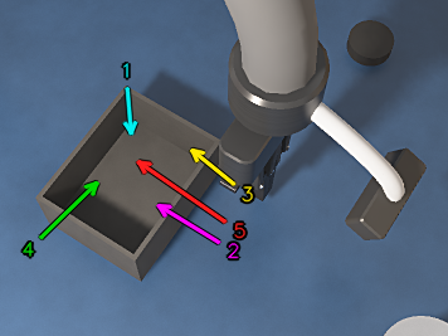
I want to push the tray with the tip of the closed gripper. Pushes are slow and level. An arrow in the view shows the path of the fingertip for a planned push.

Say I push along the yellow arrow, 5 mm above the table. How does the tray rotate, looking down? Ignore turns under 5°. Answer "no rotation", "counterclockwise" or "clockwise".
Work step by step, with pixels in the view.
The push goes from [233, 183] to [192, 150].
In the view, it goes mostly left.
The center of mass is at [134, 185]. Projected to the push's height, it's at [135, 193].
The push's line passes above the center of mass.
Pushing left, above the center of mass, turns it counterclockwise.
Answer: counterclockwise
